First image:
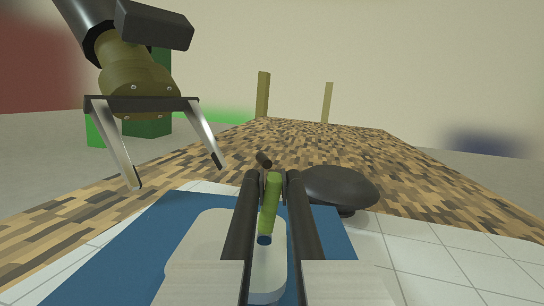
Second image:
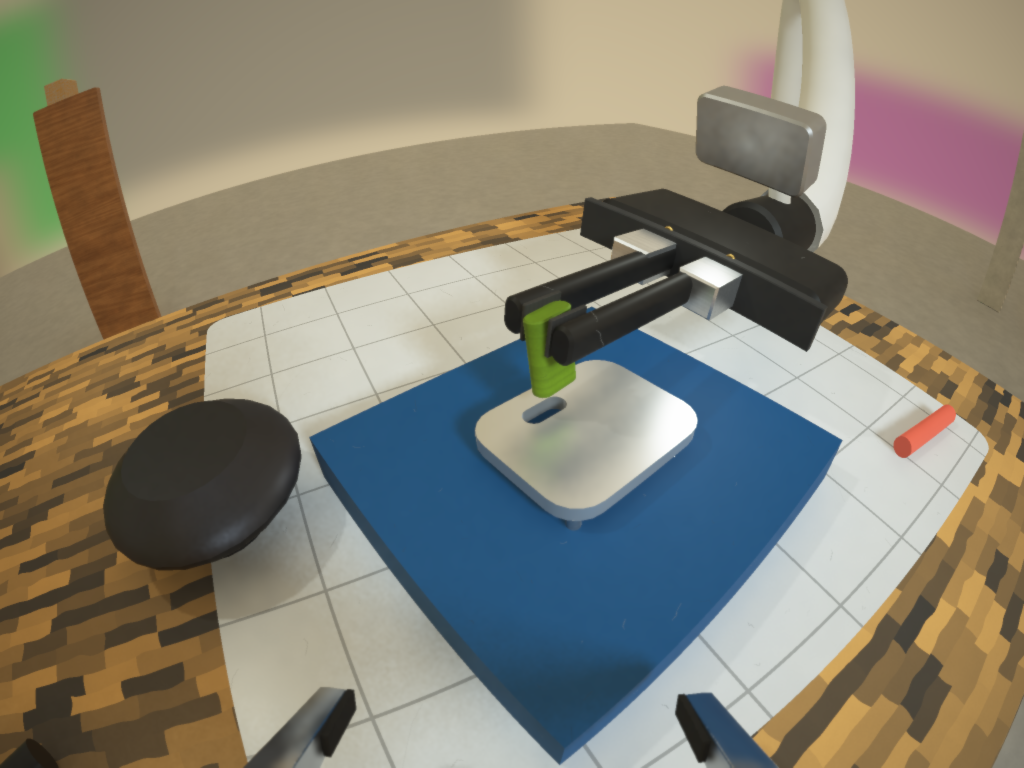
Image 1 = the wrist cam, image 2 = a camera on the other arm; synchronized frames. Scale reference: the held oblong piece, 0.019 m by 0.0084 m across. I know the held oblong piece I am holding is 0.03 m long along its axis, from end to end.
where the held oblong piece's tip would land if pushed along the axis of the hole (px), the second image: (554, 404)
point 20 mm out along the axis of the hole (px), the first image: (267, 204)

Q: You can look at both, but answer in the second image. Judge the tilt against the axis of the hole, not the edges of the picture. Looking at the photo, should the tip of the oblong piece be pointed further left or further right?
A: It should be pointed further left.

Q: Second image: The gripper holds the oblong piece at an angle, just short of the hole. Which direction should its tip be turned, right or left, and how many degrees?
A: Left, 6 degrees
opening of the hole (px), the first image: (264, 235)
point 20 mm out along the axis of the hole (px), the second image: (545, 364)

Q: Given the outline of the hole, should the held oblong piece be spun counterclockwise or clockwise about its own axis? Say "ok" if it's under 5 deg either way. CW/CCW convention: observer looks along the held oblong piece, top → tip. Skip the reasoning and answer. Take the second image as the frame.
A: ok
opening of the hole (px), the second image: (544, 409)
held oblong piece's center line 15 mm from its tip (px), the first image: (270, 201)

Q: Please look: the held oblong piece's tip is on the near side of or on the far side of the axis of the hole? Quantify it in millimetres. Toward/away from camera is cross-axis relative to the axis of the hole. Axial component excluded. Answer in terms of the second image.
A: 2.9 mm to the far side

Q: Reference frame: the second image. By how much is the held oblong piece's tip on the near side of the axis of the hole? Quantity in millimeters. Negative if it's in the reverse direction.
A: -2.9
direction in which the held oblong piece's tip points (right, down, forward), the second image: [0.13, 0.82, 0.55]
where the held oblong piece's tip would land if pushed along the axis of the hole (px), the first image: (263, 240)

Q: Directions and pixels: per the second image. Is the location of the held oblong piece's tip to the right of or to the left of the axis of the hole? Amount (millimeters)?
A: 3.4 mm right
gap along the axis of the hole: 8.9 mm
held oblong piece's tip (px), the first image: (265, 226)
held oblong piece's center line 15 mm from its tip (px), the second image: (551, 349)
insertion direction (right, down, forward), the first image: [-0.09, 0.97, 0.24]
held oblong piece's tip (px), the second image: (554, 385)
